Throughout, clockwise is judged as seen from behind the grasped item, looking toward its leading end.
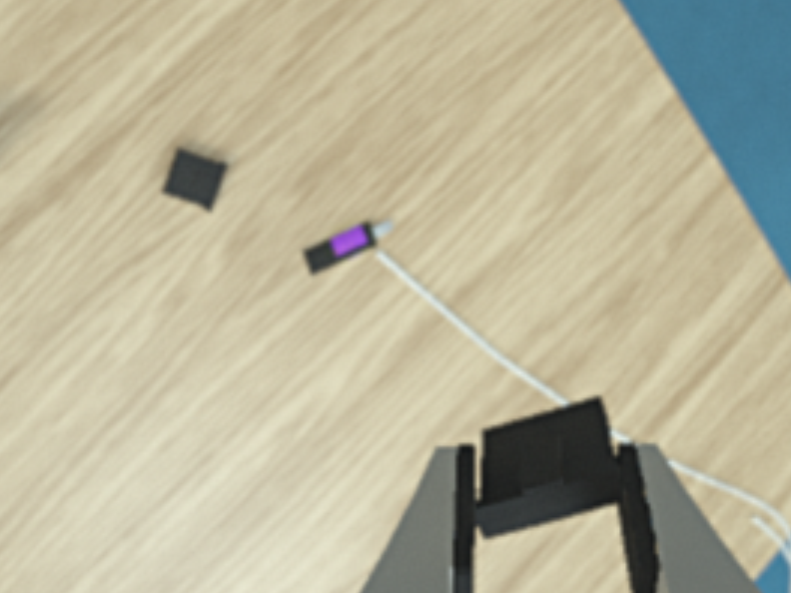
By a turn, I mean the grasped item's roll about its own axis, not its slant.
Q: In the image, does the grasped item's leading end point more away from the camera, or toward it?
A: Away
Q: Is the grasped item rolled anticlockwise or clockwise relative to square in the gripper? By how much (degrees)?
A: 19° anticlockwise
